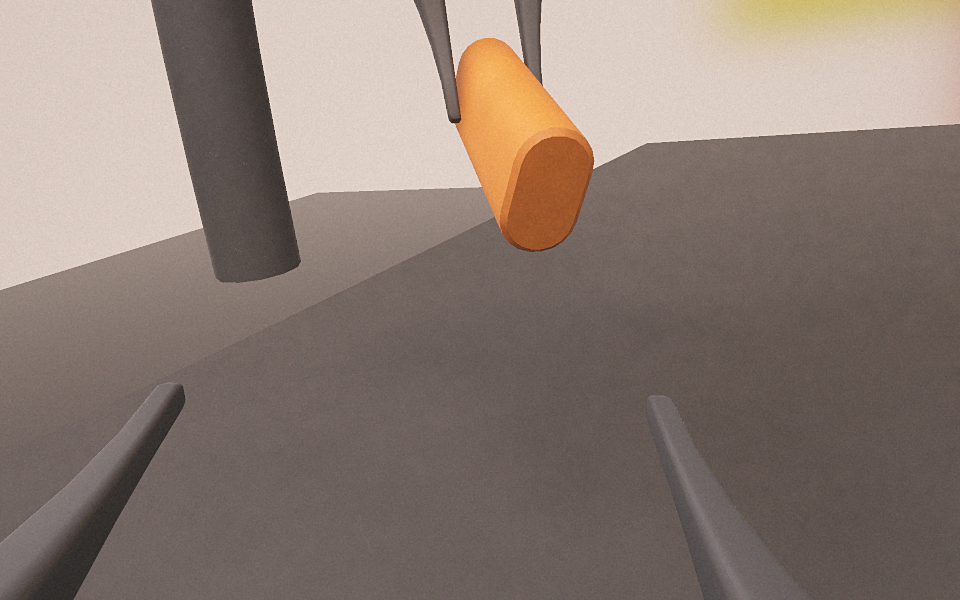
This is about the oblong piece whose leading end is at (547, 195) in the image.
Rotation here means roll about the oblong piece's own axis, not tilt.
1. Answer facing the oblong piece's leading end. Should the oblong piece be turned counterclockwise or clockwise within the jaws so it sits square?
counterclockwise
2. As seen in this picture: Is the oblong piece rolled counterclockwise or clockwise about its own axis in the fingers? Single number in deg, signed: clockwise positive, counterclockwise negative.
18
